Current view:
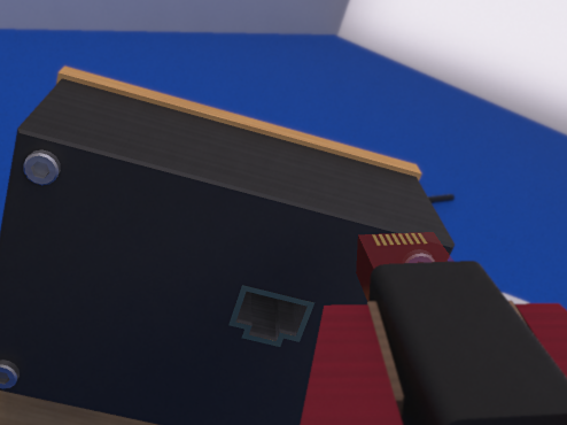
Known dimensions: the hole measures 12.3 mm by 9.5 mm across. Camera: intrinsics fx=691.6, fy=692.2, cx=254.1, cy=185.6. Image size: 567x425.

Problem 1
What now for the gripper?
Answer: Tilt the gripped part's back end 3° left, pivoting on its tip. Turn it 17° clockwise, as seen from its back end. Shift the gripped part 22.7 mm left and 20.8 mm farther from the camera. Then push it straight in.
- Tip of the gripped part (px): (394, 252)
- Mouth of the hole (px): (271, 314)
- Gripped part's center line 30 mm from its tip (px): (460, 374)
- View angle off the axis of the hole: 35°
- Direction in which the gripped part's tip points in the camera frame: [-0.07, -0.38, 0.92]

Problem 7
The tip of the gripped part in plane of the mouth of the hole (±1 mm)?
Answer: No
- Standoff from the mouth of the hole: 20.0 mm
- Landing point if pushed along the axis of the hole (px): (371, 196)
